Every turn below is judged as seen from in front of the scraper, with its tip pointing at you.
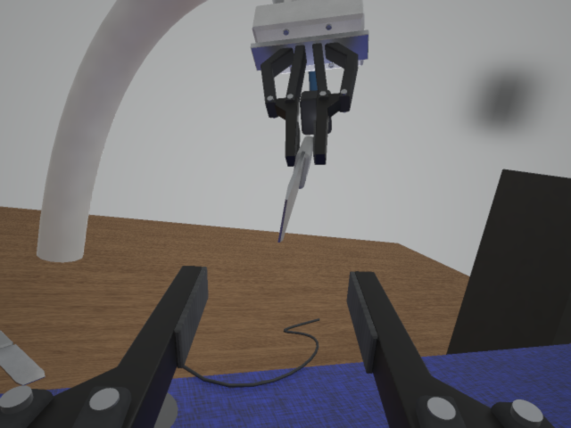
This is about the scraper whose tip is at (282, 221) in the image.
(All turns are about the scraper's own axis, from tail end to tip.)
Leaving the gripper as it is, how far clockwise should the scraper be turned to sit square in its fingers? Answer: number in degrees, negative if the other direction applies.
-15
